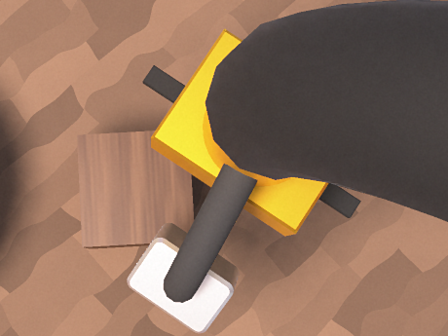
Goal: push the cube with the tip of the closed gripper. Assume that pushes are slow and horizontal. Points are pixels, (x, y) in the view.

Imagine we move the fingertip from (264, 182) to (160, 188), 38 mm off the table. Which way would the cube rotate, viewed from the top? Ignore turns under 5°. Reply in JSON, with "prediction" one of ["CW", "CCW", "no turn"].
{"prediction": "no turn"}
